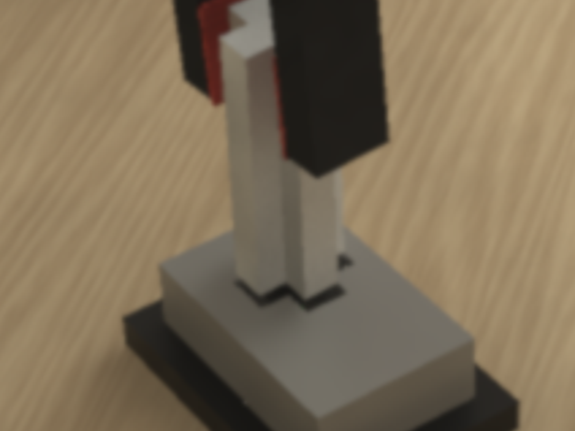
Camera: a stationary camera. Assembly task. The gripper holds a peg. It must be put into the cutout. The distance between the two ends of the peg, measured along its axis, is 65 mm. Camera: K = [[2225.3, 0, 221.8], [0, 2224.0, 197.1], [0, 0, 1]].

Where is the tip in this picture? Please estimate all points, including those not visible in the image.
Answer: (290, 262)
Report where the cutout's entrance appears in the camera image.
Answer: (294, 272)
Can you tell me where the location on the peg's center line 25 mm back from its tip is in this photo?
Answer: (286, 176)
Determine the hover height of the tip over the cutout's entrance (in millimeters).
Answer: 2.1 mm
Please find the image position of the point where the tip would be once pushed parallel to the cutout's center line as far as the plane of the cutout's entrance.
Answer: (290, 269)
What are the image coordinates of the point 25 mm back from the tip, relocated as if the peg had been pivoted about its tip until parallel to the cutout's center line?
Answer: (285, 172)
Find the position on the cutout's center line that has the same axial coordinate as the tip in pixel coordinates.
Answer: (294, 265)
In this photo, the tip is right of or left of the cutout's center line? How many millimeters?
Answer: left, 0.8 mm
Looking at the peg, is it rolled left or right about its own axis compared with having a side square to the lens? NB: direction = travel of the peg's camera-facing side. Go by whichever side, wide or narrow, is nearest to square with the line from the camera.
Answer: right
